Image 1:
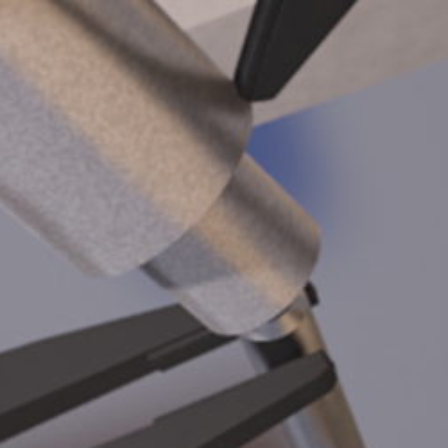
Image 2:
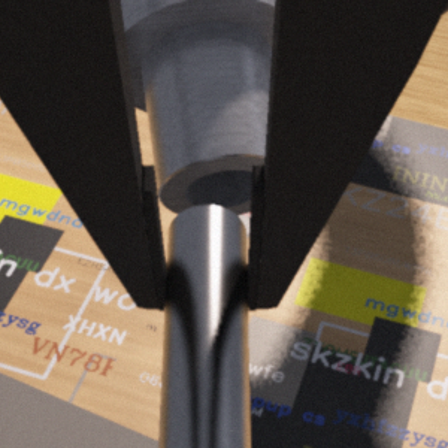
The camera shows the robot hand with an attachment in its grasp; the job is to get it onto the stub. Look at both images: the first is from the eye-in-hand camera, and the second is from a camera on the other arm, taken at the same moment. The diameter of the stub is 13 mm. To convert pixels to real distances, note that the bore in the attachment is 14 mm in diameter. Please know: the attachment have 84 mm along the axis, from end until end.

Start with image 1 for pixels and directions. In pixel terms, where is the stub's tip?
(265, 301)
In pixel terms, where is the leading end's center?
(259, 273)
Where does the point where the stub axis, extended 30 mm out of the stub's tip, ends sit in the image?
(210, 175)
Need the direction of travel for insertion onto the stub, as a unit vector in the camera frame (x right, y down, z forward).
[0.40, 0.64, 0.65]
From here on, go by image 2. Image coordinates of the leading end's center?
(225, 190)
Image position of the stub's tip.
(207, 226)
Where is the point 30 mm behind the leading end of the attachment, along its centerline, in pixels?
(202, 34)
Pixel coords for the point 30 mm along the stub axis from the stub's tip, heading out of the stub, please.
(209, 108)
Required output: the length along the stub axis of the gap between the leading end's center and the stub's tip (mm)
10.2 mm
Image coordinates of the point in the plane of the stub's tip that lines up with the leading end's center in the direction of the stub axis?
(225, 232)
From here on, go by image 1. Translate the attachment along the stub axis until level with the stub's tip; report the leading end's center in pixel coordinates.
(276, 312)
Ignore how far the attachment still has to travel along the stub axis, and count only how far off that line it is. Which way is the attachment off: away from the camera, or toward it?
toward
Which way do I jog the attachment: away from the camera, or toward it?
away
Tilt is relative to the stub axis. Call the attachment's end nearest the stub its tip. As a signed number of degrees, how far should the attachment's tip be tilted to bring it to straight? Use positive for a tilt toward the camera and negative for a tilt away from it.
-12°
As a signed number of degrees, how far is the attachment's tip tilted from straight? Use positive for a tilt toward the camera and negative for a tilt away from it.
+12°
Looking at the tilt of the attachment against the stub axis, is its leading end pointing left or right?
Right
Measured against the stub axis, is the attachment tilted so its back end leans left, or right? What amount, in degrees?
Left, 20°
